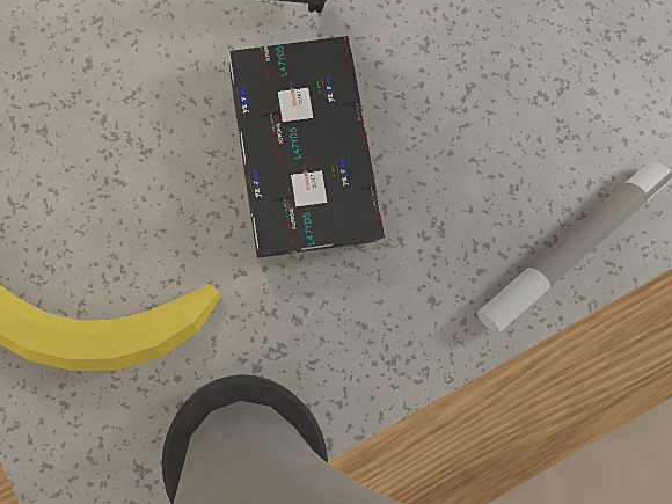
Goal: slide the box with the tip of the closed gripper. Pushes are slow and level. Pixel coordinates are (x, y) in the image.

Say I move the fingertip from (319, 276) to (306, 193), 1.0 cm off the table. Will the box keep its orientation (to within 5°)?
Yes.

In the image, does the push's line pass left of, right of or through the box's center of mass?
Through it
